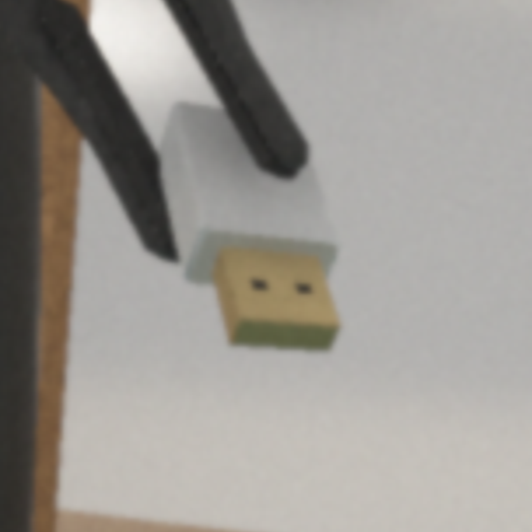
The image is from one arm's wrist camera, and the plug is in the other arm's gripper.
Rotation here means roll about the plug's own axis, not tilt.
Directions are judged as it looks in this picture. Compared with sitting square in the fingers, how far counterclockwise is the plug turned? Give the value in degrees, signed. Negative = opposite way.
+32.0
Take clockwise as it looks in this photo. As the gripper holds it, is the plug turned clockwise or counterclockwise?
counterclockwise
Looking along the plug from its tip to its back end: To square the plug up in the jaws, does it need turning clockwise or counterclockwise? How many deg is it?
clockwise, 32.0°
